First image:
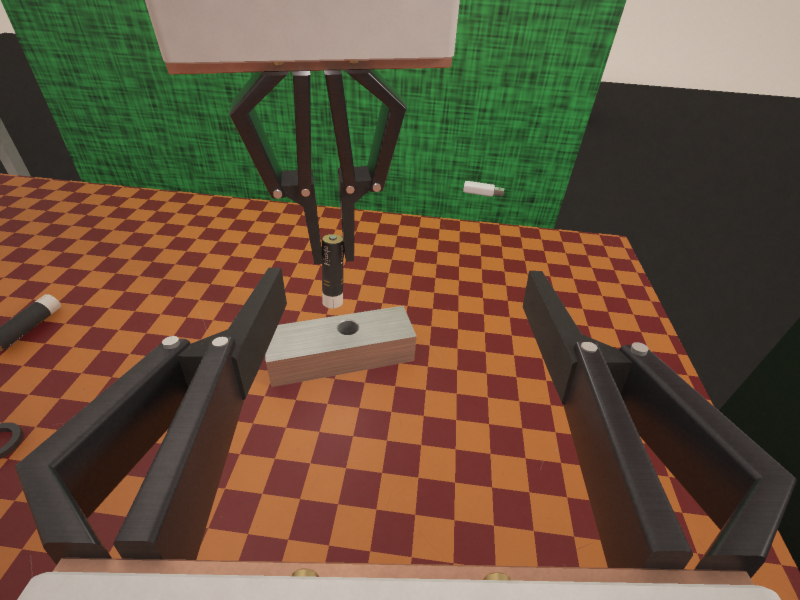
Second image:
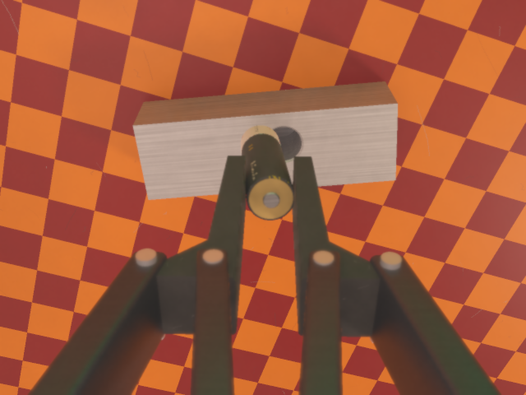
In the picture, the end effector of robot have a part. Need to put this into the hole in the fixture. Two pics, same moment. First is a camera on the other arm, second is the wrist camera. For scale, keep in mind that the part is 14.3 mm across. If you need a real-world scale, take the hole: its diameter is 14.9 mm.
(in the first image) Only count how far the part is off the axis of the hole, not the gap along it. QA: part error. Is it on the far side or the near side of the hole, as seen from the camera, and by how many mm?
Far side, 8 mm

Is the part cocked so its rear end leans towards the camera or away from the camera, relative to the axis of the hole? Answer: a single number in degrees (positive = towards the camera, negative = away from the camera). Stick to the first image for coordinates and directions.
-6.0

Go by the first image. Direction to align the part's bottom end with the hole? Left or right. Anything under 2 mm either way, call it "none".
Right
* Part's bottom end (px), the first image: [332, 302]
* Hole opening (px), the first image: [348, 327]
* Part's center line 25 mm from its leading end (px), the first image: [332, 272]
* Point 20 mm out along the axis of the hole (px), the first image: [347, 306]
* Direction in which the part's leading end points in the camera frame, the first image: [-0.09, 0.82, 0.56]
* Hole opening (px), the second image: [283, 144]
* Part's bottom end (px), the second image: [259, 143]
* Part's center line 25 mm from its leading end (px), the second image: [264, 168]
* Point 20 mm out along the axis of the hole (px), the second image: [285, 167]
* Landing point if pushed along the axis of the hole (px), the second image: [259, 125]
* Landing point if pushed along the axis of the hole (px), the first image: [333, 320]
